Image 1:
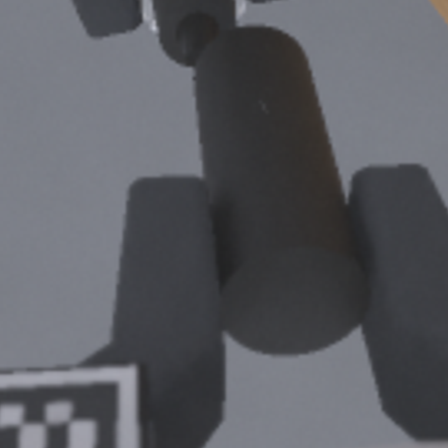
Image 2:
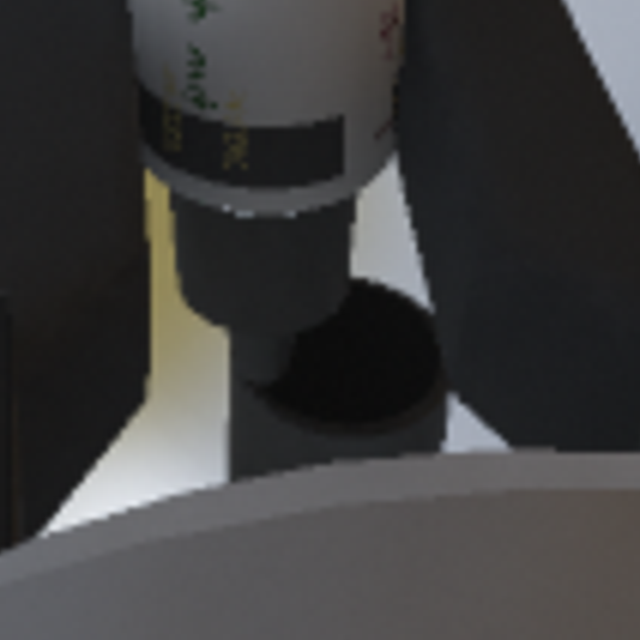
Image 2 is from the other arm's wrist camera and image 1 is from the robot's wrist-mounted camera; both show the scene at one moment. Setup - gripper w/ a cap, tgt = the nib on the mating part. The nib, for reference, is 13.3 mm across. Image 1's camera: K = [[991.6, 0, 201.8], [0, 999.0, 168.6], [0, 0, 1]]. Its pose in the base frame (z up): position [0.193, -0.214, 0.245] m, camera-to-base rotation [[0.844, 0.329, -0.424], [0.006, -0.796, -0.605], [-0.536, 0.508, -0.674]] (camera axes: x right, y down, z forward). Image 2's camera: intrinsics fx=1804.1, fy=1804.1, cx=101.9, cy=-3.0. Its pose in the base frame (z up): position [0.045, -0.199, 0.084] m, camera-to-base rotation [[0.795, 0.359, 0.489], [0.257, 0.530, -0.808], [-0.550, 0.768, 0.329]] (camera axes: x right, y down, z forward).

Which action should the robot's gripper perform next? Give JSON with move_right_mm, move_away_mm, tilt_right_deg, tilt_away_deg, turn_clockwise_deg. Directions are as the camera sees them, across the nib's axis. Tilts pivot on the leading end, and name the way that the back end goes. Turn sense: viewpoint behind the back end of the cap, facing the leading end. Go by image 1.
{"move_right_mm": -6.6, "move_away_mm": -2.9, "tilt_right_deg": 1, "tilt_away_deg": -3, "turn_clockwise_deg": 0}
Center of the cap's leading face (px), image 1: [251, 75]
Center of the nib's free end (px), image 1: [201, 58]
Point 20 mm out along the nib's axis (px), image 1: [212, 135]
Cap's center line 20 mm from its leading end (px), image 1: [267, 161]
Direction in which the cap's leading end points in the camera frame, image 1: [-0.06, -0.62, 0.78]
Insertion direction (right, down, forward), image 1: [-0.07, -0.57, 0.82]
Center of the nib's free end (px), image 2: [261, 363]
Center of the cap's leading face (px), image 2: [341, 349]
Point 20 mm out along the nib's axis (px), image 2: [259, 553]
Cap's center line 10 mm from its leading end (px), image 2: [334, 440]
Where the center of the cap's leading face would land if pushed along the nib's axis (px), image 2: [342, 328]
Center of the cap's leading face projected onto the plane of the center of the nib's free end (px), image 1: [249, 68]

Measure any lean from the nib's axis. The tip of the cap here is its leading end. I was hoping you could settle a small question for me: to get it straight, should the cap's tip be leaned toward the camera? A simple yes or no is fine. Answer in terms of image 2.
No

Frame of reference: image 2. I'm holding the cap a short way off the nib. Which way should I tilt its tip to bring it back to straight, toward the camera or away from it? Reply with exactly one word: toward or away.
away

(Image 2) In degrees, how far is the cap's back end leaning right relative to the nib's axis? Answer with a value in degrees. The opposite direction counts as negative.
-1.4
